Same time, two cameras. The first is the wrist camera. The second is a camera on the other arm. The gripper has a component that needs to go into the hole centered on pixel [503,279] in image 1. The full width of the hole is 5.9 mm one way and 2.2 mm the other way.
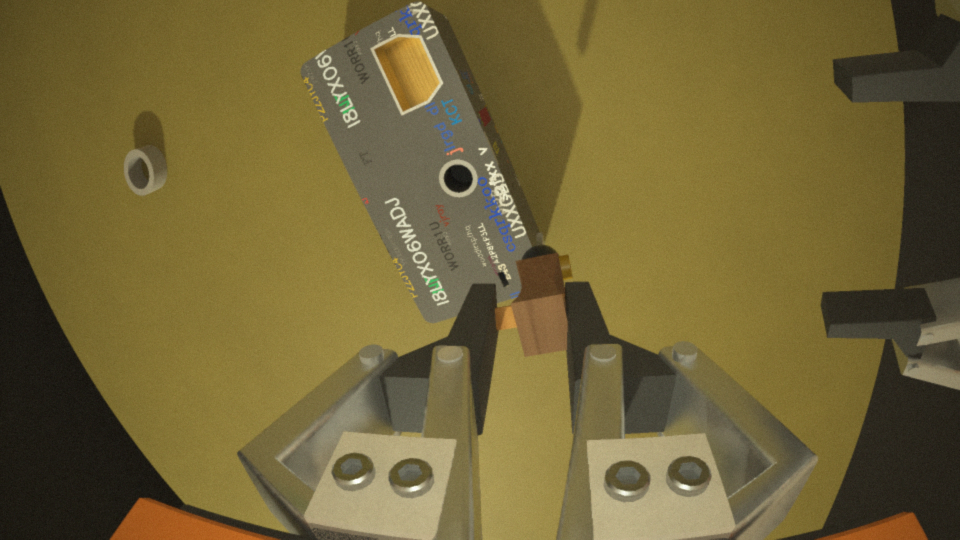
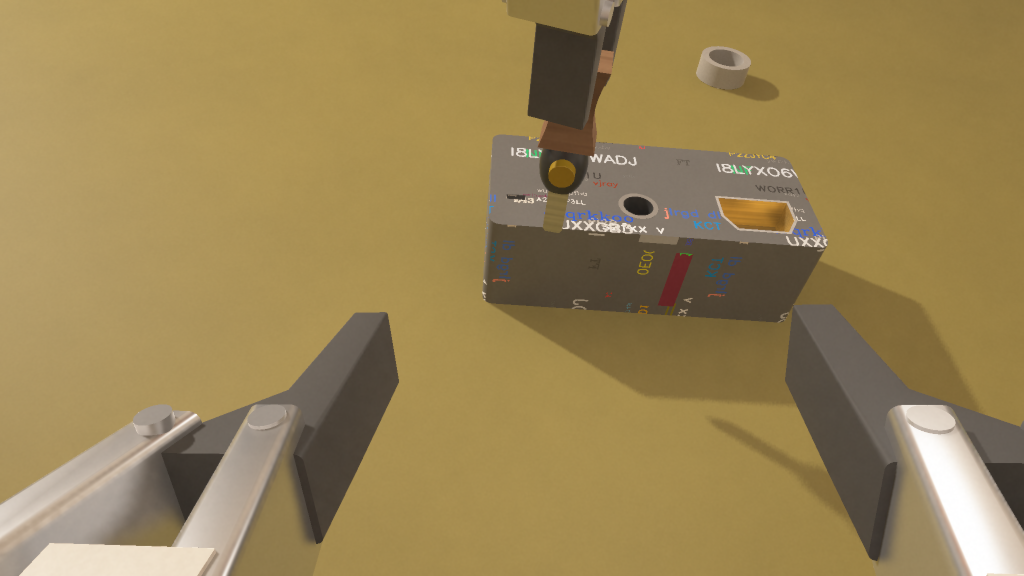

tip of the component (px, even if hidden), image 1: (541, 239)
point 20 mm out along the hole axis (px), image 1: (499, 307)
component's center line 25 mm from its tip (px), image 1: (541, 271)
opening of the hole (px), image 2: (516, 196)
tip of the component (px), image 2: (552, 230)
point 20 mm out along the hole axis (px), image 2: (522, 143)
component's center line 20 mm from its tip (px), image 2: (561, 175)
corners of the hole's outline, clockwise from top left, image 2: (506, 194), (525, 195), (525, 199), (506, 198)
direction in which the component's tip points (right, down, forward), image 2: [-0.08, 0.70, 0.71]
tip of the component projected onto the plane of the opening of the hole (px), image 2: (550, 236)
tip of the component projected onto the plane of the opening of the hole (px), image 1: (541, 236)
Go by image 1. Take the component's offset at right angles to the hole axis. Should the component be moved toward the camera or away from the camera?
away from the camera
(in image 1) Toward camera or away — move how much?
17.1 mm away from the camera.
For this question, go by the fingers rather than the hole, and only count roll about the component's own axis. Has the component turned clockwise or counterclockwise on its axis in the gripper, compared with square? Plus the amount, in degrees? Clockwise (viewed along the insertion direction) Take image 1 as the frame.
11° counterclockwise
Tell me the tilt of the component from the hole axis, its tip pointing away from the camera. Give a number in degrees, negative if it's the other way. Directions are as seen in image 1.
0
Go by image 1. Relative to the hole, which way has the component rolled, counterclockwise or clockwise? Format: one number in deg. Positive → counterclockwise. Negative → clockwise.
-8
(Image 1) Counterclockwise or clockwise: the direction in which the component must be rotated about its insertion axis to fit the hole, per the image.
counterclockwise
